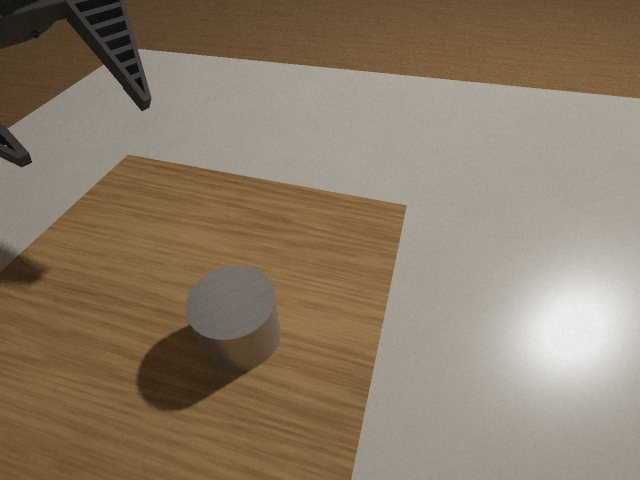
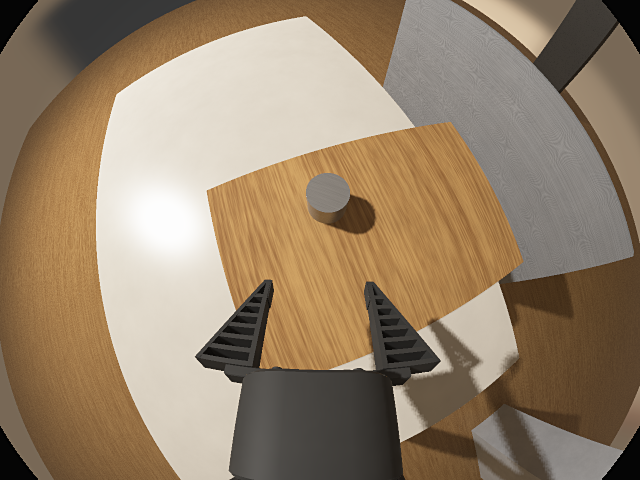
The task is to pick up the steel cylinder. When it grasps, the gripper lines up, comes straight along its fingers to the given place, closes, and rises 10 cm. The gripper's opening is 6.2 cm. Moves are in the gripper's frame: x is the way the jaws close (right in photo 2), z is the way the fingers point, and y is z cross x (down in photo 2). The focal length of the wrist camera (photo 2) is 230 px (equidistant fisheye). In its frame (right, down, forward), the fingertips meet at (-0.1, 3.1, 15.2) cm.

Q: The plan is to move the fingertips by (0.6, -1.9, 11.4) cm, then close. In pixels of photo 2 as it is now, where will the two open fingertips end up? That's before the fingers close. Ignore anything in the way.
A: (296, 189) and (356, 191)

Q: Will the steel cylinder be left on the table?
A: No.
